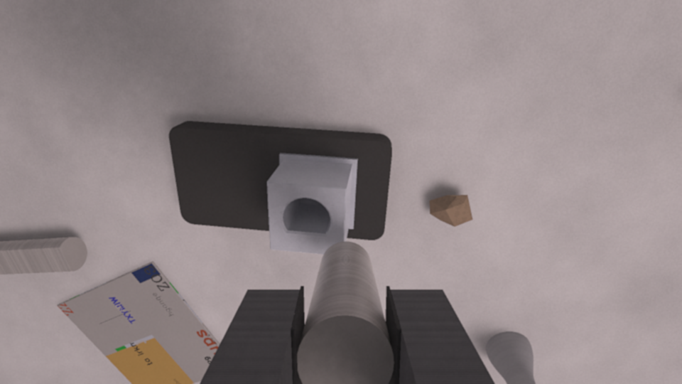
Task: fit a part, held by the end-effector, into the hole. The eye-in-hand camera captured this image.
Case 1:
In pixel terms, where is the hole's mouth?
(306, 220)
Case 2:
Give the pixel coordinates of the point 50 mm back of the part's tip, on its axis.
(345, 330)
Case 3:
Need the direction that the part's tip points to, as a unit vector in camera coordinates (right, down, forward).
[0.02, -0.08, 1.00]
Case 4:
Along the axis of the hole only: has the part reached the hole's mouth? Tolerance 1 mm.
No
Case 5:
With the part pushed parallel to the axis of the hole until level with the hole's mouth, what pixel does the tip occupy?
(349, 245)
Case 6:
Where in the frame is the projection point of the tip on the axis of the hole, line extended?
(298, 239)
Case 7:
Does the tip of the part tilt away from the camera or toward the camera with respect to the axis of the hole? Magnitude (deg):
Away, 20°
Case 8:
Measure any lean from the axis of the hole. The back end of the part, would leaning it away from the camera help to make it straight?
Yes
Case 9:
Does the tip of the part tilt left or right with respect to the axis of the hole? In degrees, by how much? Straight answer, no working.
0°
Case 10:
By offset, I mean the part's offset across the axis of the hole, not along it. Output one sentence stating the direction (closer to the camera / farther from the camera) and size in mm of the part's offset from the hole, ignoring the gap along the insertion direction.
The part is 5.6 mm farther from the camera.
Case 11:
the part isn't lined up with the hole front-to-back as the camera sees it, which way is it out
back, away from the camera
